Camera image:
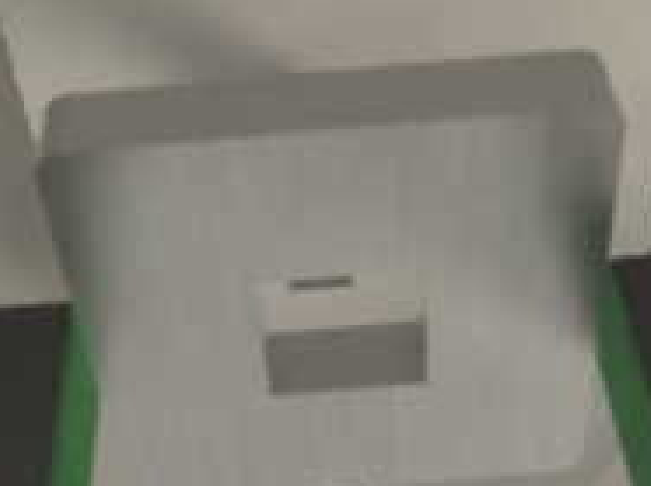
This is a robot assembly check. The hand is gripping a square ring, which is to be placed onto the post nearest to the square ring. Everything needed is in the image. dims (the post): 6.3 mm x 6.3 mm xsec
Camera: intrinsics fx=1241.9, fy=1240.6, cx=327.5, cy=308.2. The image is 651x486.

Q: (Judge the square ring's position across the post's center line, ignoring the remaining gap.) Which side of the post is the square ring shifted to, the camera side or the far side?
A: The camera side, 8.3 mm.

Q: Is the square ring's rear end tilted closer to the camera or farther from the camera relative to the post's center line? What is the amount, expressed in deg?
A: 0°

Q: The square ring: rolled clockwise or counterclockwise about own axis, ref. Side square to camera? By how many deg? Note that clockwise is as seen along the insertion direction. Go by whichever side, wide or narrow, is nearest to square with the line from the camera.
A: Clockwise, 1°

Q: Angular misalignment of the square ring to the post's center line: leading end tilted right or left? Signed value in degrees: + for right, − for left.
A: 0
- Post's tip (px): x=318, y=265
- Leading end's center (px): x=339, y=273
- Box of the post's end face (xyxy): [283, 238, 352, 291]
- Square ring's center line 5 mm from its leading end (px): x=342, y=314
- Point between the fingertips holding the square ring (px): x=343, y=319
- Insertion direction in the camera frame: [-0.05, -0.71, 0.70]
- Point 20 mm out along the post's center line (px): x=329, y=426
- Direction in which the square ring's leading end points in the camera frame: [-0.06, -0.71, 0.70]
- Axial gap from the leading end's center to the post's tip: 9.9 mm
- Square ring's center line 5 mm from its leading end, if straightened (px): x=342, y=314
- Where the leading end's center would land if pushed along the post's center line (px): x=332, y=198
